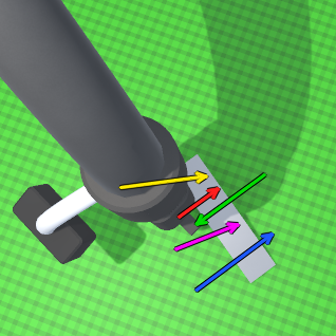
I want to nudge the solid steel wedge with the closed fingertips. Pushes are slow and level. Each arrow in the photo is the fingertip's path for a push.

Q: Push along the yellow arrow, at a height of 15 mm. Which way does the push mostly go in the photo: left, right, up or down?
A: right

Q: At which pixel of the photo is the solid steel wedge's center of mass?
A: (213, 205)

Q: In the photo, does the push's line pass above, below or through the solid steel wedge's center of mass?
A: Above it

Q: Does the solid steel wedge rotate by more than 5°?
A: Yes.
